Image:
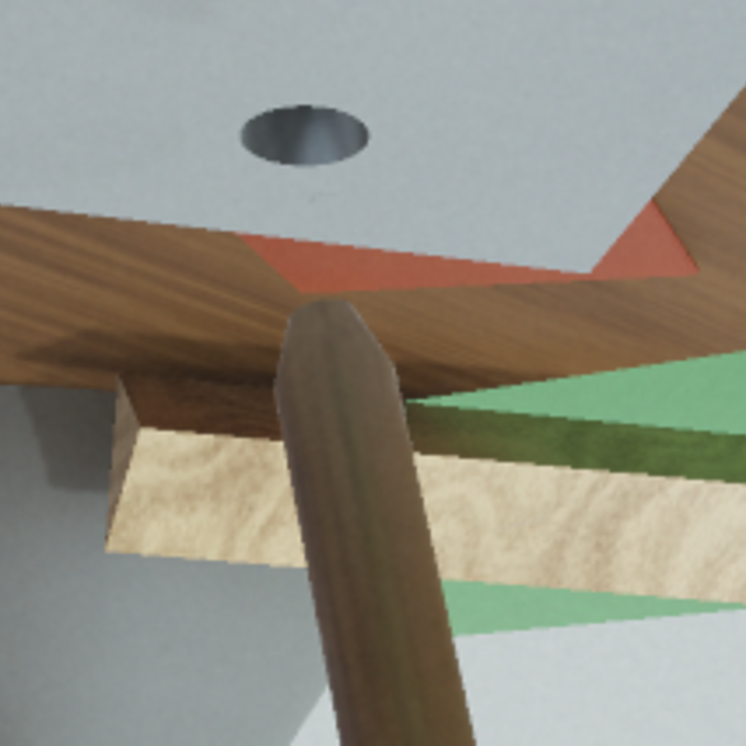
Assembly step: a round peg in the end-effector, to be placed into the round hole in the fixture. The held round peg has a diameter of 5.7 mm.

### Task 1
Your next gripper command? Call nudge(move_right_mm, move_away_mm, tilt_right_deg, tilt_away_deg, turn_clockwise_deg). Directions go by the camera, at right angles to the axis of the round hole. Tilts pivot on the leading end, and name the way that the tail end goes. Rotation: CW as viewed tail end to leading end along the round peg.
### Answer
nudge(-0.9, 2.6, -10, 6, 0)
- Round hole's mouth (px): (304, 136)
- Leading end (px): (321, 316)
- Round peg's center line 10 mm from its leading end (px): (360, 510)
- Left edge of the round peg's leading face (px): (288, 322)
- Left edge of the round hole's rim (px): (239, 136)
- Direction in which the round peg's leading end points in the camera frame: [-0.21, -0.78, 0.59]
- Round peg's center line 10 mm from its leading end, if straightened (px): (320, 522)
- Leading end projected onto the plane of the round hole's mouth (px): (322, 111)
